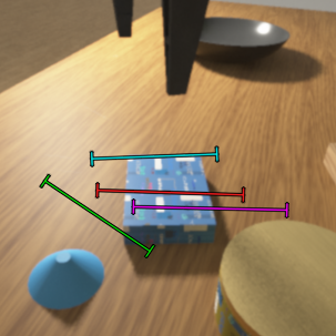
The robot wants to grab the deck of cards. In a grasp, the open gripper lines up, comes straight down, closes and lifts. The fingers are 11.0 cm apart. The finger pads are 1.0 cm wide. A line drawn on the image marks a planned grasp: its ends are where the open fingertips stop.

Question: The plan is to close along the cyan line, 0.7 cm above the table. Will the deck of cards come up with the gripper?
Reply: No
